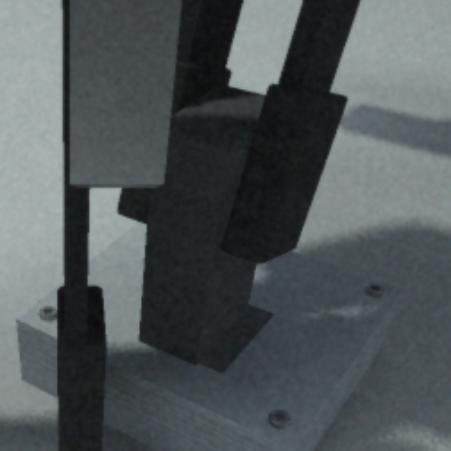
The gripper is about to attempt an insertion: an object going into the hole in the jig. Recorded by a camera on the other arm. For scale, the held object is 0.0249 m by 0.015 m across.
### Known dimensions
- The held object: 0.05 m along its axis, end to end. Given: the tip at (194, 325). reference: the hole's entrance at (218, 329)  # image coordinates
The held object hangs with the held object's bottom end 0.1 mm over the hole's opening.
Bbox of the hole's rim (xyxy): [159, 290, 274, 373]
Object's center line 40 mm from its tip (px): (216, 163)
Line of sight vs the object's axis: 52°
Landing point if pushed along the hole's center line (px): (194, 325)
